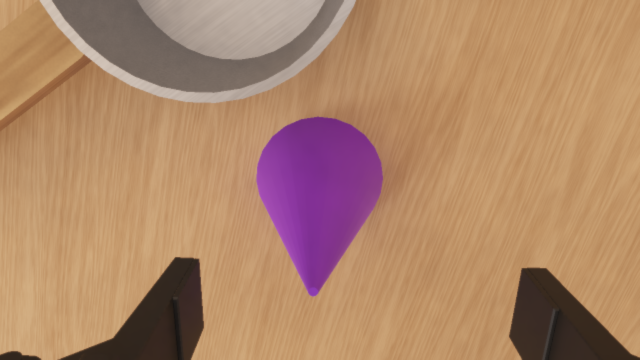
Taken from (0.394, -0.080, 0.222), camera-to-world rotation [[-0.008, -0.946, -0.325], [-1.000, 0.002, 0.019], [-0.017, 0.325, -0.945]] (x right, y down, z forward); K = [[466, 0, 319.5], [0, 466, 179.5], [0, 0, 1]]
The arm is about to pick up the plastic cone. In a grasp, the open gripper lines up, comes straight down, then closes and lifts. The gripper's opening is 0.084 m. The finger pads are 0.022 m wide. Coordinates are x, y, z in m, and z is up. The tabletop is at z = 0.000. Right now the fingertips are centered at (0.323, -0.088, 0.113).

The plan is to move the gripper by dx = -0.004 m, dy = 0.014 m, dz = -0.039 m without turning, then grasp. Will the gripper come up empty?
No
